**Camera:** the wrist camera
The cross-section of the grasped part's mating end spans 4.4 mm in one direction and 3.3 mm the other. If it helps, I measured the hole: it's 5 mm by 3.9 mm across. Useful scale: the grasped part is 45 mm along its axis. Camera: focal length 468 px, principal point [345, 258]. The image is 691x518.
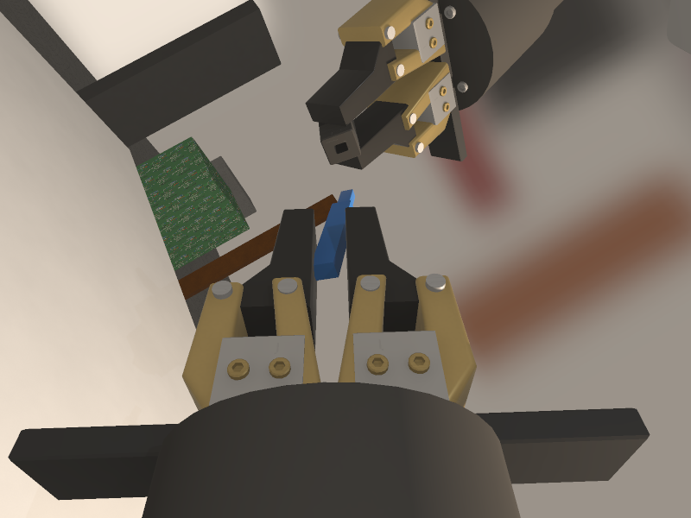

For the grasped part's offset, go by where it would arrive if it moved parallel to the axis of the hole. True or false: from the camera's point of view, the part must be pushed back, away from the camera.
False

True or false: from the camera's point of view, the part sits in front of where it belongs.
False

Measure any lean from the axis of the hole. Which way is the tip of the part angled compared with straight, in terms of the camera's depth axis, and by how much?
Away from the camera, 9.1°

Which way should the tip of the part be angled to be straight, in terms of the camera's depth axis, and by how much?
Toward the camera, 9.1°

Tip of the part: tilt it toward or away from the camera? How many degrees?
Toward, 9.1°

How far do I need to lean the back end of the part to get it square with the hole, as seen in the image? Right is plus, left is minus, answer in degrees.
12.3°

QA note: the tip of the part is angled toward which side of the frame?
Right

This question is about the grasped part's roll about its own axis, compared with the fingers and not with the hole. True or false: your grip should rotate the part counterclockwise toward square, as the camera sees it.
False

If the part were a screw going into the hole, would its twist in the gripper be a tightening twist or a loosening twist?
It would be a loosening twist of 15.1 degrees.
